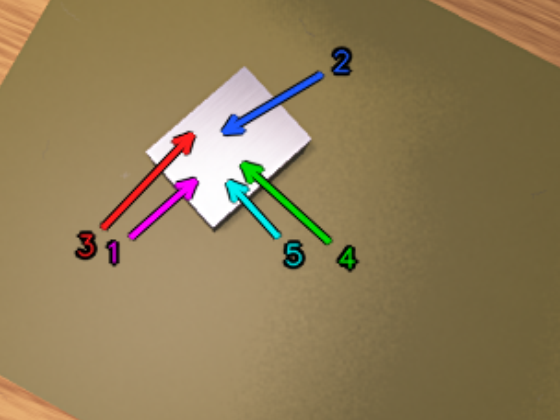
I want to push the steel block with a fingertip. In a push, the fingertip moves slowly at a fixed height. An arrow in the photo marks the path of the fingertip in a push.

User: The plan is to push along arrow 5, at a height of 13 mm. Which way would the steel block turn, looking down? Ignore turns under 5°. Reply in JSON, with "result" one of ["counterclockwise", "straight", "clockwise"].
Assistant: {"result": "clockwise"}
